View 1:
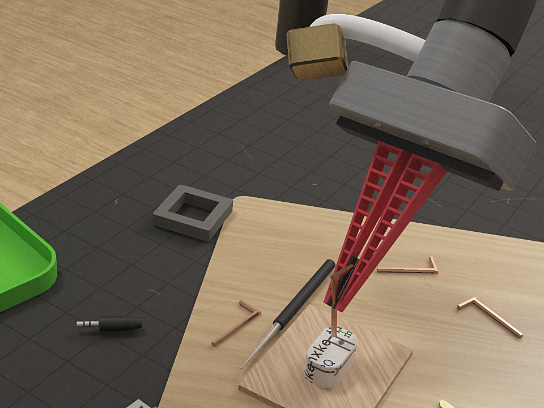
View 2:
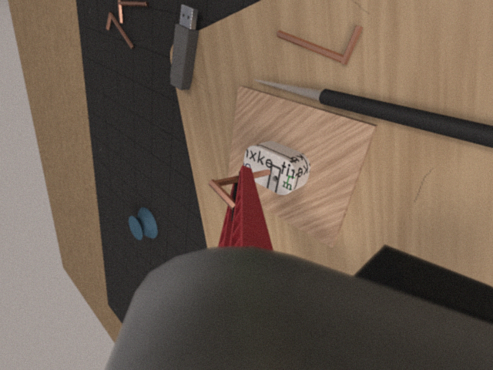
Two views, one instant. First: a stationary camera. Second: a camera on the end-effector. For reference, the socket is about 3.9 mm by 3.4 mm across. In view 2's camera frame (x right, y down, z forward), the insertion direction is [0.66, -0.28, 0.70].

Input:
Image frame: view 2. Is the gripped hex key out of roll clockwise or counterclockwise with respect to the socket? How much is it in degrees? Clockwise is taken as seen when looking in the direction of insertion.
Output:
Unclear from this view: somewhere between 23 degrees clockwise and 25 degrees counterclockwise. A closer look or another angle would help.
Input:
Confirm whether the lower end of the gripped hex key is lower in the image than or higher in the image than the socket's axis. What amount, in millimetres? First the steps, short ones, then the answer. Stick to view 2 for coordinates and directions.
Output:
Tip at [268, 172], socket at [274, 178]
Gap along the axis ≈ 4.3 mm
Pushed straight in, it lands at [273, 170]
Its miss has a component of 8.3 px up in the image
Scale that way ≈ 1.79 px/mm
Offset = 8.3 / 1.79 = 4.6 mm
Answer: 4.6 mm higher
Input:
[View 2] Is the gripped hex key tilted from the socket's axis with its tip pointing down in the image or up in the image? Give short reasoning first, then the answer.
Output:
Tip at [268, 172]
30 mm back along its center line: [231, 180]
If it were straight, that would be at [230, 187]
The difference has a component of 5.9 px up in the image
At about 2.13 px/mm, that's 5.9 / 2.13 = 2.8 mm
Its rear end leans asin(2.8 / 30) = 5° that way, so its tip points down in the image
Answer: Down
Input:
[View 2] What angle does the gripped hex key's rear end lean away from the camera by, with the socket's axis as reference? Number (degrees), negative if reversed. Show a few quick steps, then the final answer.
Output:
If it were straight, the gripped hex key would be seen about 40° from end-on
It's seen about 35° from end-on
Its rear end leans 40 - 35 = 5° toward the camera, so its tip points away from the camera
Answer: -5
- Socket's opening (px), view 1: [341, 342]
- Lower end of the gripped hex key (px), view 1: [333, 335]
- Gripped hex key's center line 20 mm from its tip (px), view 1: [334, 308]
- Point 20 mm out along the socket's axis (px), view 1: [345, 316]
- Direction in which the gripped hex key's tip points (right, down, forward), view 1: [0.03, 0.87, 0.49]
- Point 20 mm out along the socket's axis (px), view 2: [251, 188]
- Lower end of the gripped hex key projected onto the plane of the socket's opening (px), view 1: [333, 341]
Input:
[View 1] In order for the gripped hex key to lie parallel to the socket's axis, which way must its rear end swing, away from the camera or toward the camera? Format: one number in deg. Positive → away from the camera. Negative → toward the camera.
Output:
-3
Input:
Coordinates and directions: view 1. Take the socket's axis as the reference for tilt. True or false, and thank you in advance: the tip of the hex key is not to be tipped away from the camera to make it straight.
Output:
False
